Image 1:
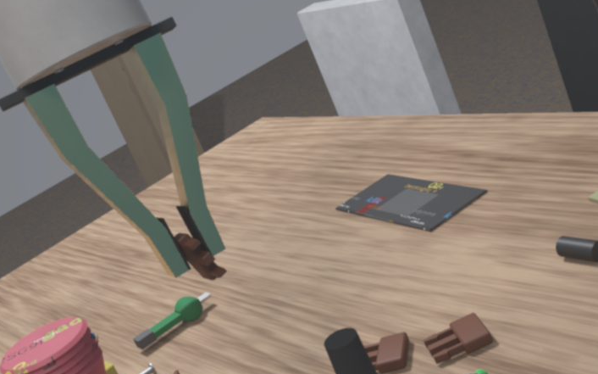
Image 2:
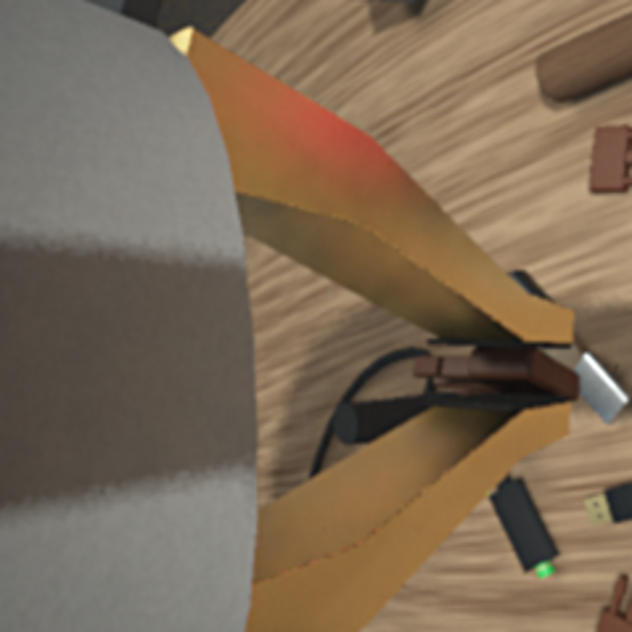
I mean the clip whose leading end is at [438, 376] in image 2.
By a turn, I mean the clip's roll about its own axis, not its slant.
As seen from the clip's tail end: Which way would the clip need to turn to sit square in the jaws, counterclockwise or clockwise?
counterclockwise
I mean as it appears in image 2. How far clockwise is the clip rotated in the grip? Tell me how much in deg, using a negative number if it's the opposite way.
15
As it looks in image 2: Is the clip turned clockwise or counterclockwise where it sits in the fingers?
clockwise
